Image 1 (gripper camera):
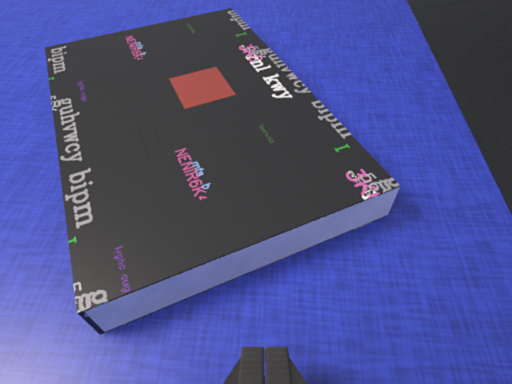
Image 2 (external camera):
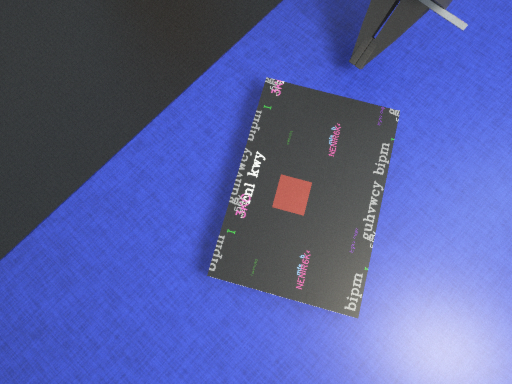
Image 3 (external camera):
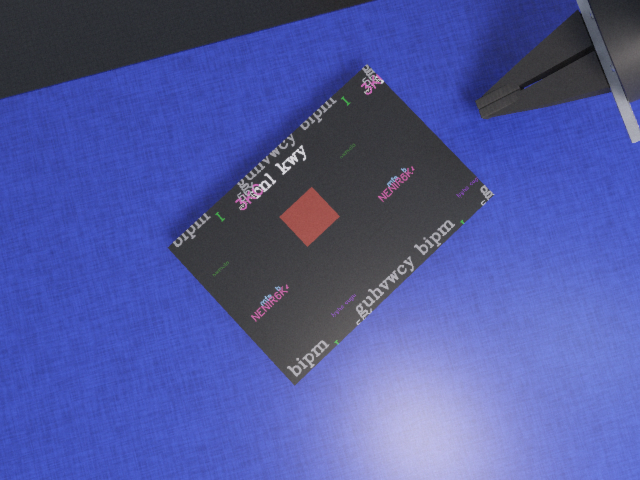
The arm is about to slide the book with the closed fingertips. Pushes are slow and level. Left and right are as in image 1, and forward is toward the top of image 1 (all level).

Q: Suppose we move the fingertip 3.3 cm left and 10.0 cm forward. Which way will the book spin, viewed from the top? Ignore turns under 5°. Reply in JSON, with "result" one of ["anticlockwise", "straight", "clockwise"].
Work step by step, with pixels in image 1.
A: The push goes from [264, 366] to [196, 150].
In image 1, it goes mostly up.
The center of mass is at [187, 117]. Projected to the push's height, it's at [185, 109].
The push's line passes through the center of mass.
Pushing up, through the center of mass, slides it with almost no turn.
Answer: {"result": "straight"}

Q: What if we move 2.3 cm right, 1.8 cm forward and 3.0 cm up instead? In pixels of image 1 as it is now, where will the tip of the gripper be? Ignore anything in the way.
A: [345, 267]

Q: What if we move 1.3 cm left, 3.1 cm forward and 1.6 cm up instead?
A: [226, 255]

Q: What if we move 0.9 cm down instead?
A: [265, 373]
